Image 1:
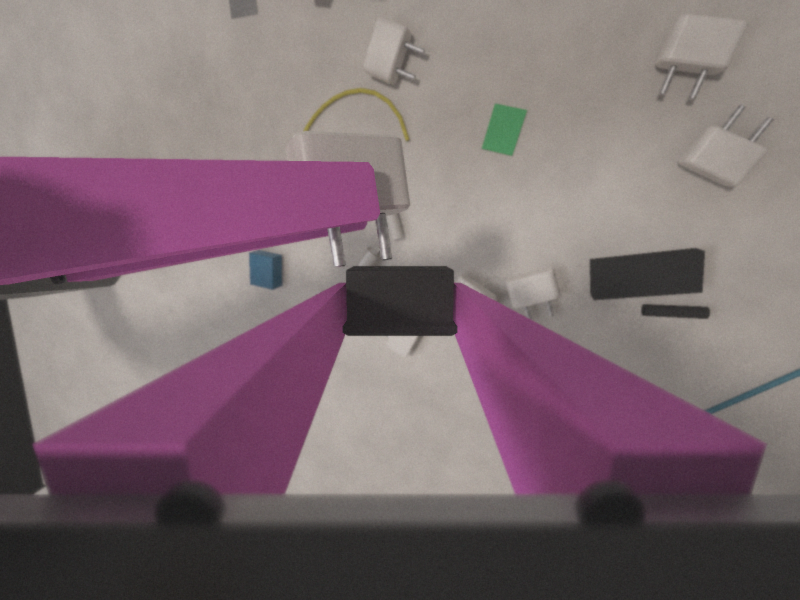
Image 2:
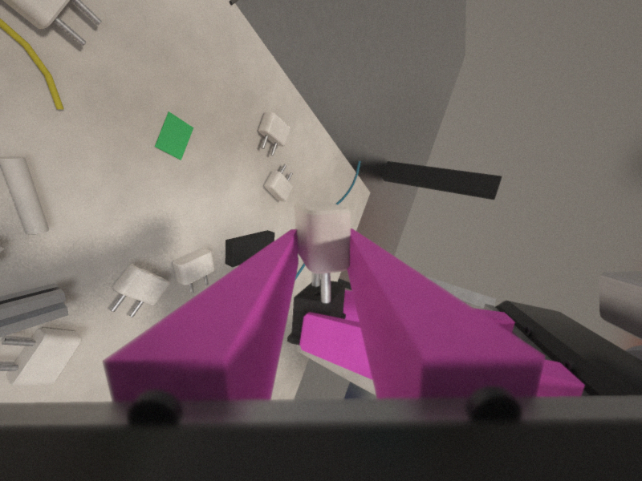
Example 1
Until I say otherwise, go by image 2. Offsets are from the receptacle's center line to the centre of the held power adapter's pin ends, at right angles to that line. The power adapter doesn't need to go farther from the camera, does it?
Yes, it does.
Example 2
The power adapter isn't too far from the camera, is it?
No, it isn't.
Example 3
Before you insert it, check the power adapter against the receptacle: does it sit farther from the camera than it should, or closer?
Closer
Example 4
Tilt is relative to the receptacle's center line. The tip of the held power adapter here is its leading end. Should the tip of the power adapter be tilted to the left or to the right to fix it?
The tip should be tilted to the left.
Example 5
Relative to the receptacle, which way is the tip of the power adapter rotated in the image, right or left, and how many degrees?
Right, 5 degrees
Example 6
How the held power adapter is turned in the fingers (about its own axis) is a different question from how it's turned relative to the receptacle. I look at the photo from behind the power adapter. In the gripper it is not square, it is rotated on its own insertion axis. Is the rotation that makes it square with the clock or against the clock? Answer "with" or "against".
with
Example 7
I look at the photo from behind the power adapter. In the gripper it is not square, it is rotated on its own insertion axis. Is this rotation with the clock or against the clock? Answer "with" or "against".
against
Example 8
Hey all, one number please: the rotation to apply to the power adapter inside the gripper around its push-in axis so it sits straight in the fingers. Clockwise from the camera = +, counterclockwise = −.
14°
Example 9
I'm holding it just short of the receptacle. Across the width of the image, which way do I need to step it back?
To the right.
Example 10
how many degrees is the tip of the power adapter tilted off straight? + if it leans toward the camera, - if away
-7°
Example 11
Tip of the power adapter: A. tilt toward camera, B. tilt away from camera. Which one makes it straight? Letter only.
A
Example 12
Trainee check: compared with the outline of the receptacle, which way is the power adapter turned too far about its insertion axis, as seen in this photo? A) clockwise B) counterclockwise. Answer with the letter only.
B
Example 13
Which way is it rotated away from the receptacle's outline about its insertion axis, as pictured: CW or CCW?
CCW
